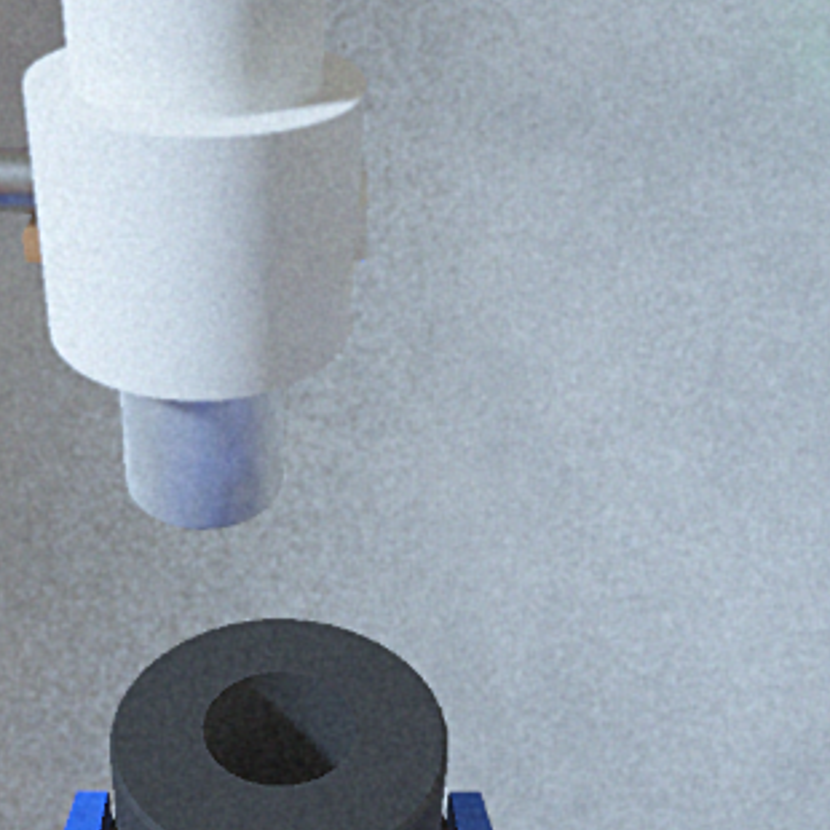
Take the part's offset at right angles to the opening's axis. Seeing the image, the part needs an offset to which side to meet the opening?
The right
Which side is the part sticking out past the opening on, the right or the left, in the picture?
left
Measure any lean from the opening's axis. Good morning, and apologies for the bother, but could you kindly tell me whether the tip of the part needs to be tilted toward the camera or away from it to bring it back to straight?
Toward
